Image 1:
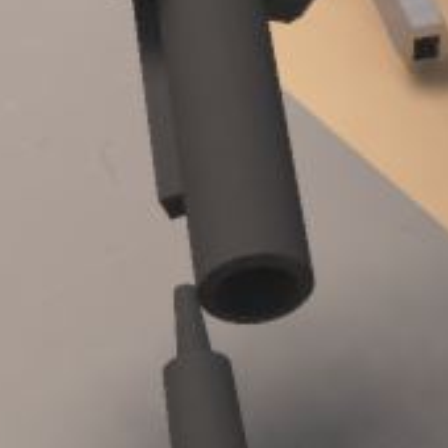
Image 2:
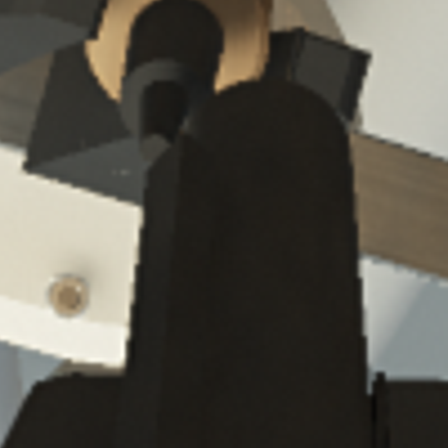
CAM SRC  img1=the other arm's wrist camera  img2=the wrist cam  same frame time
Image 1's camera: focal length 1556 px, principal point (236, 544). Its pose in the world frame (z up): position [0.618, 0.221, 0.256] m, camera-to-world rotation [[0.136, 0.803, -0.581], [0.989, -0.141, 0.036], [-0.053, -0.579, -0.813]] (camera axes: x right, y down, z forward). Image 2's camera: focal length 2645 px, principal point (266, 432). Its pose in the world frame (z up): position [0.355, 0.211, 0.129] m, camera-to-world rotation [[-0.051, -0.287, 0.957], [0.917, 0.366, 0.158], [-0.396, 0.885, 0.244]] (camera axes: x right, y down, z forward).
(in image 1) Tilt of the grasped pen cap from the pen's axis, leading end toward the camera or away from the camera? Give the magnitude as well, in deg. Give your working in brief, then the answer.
Leading end at (256, 292)
30 mm back along its center line: (217, 41)
If it were straight, that would be at (210, 33)
The difference has a component of 8.9 px away from the camera
At about 7.02 px/mm, that's 8.9 / 7.02 = 1.3 mm
Its back end leans asin(1.3 / 30) = 2° that way, so its leading end points toward the camera
Answer: Toward, 2 degrees
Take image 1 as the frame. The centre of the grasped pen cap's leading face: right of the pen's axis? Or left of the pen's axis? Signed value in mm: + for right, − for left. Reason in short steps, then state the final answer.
Leading end at (256, 292), pen at (184, 290)
Gap along the axis ≈ 0.3 mm
Pushed straight on, it lands at (256, 295)
Its miss has a component of 70.5 px right
Scale that way ≈ 11.17 px/mm
Offset = 70.5 / 11.17 = 6.3 mm
Answer: 6.3
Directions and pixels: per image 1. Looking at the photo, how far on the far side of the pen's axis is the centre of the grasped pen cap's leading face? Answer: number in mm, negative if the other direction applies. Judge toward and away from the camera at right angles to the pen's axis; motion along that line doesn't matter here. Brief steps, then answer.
Image 1: leading end at (256, 292), pen at (184, 290)
Image 2: leading end at (265, 158), pen at (155, 150)
Let g be the gap along the axis, d the offset away from image 1's camera, and s the offset to the right in image 1
s ≈ 6.3 mm
In image 1 it looks -1.2 mm out along the axis: 0.84 g - 0.54 d + 0.01 s = -1.2
In image 2 it looks -0.9 mm out along the axis: 0.38 g - 0.89 d + 0.25 s = -0.9
Solving: g = 0.4 mm, d = 2.9 mm
Answer: 2.9
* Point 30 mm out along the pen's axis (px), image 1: (143, 26)
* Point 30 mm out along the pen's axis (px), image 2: (113, 364)
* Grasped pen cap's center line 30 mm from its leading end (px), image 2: (264, 359)
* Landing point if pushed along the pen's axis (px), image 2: (265, 156)
